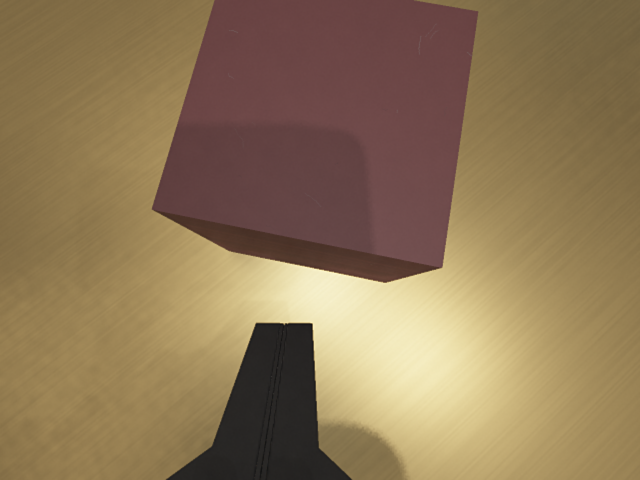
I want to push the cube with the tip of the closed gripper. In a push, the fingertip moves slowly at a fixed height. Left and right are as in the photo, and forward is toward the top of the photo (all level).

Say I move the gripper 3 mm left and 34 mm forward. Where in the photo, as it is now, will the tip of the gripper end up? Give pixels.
[277, 223]

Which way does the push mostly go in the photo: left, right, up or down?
up

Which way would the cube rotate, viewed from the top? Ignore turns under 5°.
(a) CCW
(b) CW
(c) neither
b
